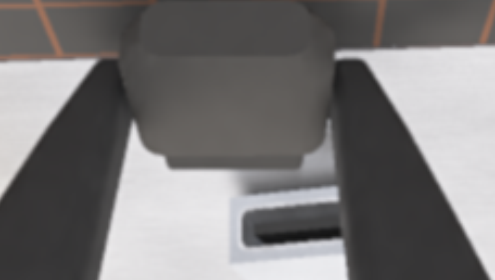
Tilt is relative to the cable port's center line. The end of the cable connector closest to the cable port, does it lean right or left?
It leans left.
